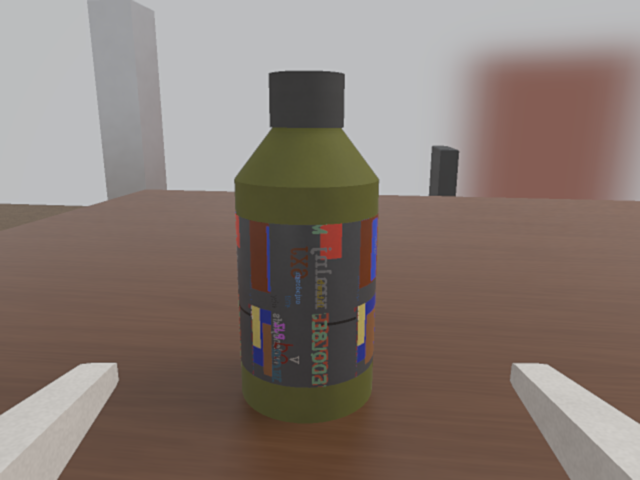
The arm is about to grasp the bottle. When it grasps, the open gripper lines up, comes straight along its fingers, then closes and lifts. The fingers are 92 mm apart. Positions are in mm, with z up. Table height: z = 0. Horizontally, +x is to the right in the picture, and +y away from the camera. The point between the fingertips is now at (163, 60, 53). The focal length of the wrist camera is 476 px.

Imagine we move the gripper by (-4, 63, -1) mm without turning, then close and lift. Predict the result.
It slips out as the fingers close.

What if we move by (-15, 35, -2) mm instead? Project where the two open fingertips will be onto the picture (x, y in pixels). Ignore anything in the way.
(114, 318) and (415, 318)

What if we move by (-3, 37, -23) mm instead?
(162, 377) and (448, 377)

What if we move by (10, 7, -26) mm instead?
(175, 448) and (526, 447)

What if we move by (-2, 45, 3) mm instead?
(166, 293) and (450, 294)

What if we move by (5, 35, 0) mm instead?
(180, 313) and (482, 314)

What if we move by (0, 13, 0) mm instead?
(137, 346) and (492, 347)

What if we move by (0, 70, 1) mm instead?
(193, 274) and (439, 274)

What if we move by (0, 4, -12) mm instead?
(127, 405) and (497, 405)
